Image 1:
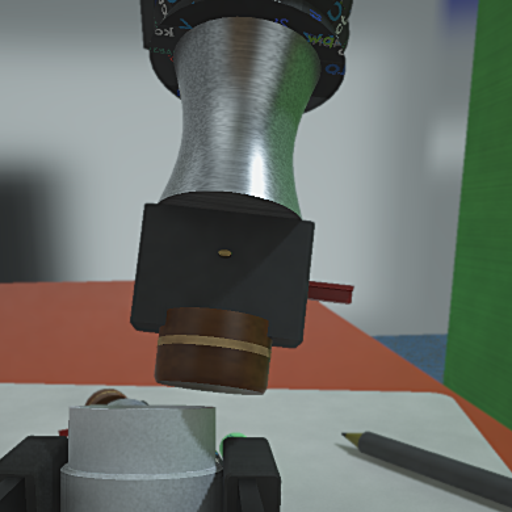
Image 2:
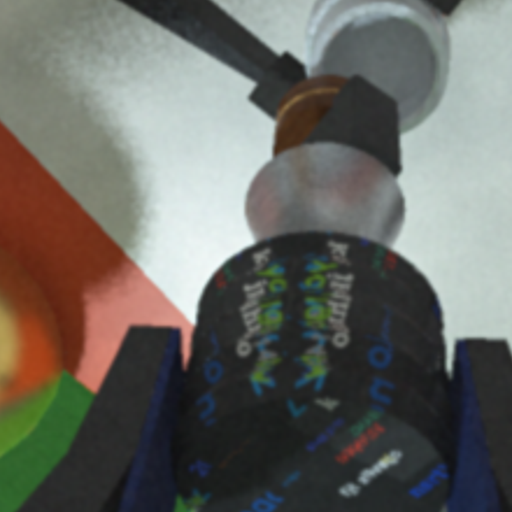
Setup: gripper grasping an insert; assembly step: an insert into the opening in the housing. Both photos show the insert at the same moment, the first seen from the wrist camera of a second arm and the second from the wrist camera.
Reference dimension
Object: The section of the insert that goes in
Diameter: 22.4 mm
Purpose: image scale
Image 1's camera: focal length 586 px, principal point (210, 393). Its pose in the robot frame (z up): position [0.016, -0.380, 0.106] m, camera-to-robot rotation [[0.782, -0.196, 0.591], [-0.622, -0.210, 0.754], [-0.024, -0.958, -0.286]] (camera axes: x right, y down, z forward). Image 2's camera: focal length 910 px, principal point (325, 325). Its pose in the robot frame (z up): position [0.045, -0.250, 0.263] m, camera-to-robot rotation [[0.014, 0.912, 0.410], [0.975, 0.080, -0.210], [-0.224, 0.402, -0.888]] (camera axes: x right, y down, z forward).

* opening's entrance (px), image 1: (143, 406)
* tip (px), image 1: (209, 388)
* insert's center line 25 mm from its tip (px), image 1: (224, 263)
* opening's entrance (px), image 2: (378, 73)
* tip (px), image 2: (329, 120)
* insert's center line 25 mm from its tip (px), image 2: (326, 187)
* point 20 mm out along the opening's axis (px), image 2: (382, 110)
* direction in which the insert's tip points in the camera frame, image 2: [0.03, -0.68, 0.73]
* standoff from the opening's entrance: 3.8 mm
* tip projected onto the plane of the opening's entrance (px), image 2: (329, 113)
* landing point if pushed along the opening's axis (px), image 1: (209, 407)
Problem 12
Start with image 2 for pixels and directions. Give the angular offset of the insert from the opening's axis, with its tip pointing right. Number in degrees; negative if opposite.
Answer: +1
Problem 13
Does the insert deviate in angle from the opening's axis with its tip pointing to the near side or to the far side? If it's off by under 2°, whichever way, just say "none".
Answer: near side
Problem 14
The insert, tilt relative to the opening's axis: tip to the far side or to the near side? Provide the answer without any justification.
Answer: near side
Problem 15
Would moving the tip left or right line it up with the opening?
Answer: right
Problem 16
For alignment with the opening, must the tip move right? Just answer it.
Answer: yes
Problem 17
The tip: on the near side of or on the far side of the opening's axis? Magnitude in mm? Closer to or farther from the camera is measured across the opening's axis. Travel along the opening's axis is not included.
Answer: far side, 8.6 mm
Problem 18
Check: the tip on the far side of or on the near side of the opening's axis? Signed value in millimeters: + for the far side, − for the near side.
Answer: +8.6
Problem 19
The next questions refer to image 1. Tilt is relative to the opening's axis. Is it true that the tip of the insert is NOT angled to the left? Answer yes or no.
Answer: no
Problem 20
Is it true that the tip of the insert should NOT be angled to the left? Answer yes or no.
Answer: yes
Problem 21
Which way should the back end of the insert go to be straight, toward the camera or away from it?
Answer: Toward the camera, by 4°.
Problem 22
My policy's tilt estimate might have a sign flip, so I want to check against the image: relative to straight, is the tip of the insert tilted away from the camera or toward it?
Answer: The tip is tilted toward the camera.
